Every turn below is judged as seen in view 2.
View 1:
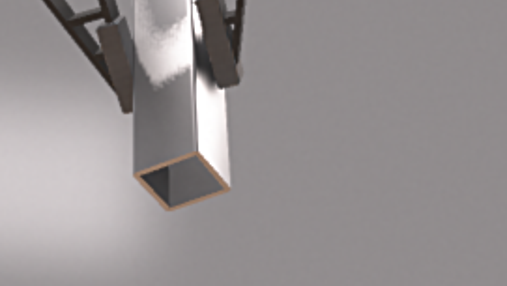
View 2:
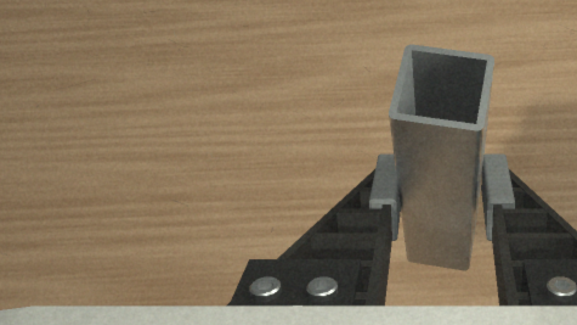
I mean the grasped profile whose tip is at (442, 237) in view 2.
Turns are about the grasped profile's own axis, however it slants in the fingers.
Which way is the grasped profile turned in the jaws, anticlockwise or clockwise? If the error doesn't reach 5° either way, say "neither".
clockwise
